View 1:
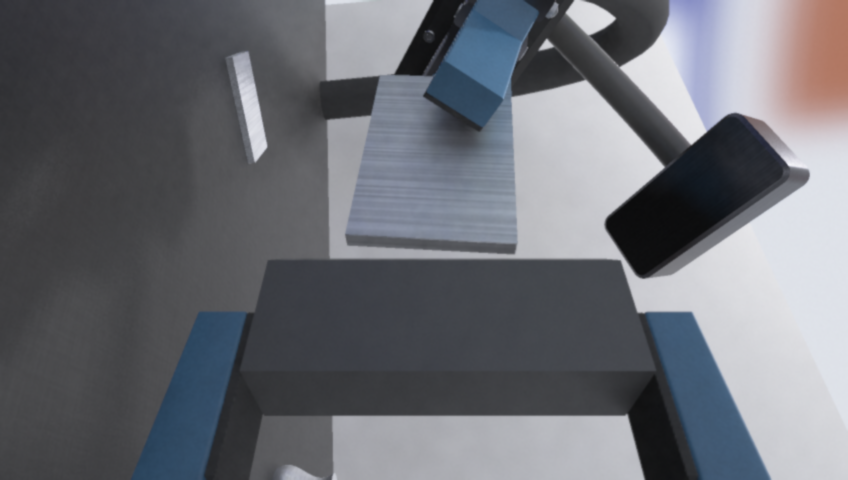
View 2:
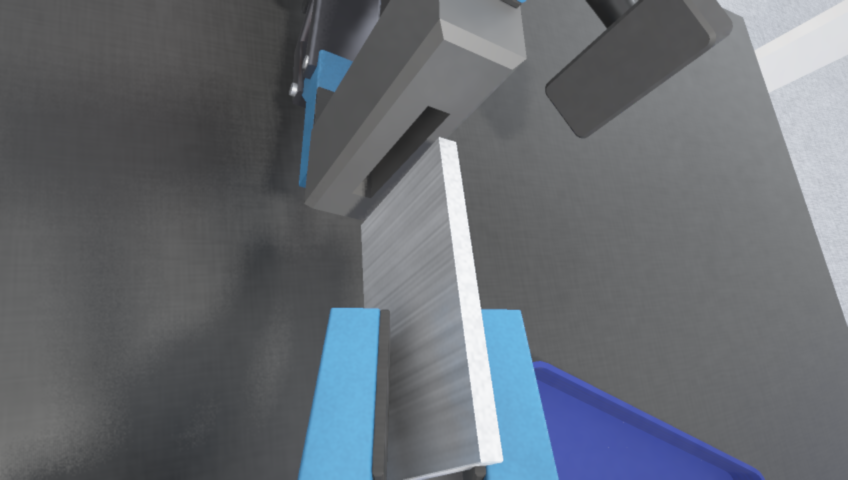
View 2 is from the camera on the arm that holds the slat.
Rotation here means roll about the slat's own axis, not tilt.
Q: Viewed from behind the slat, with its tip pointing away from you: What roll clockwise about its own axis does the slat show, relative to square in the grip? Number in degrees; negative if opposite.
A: 28
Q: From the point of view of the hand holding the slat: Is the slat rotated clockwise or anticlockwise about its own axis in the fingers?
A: Clockwise
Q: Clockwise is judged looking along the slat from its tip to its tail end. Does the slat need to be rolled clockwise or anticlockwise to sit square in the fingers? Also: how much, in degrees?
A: 28° clockwise
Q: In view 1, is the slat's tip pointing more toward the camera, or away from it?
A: Toward
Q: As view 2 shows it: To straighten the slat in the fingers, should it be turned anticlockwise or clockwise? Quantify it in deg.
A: 28° anticlockwise
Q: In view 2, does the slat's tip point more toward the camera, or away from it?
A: Away
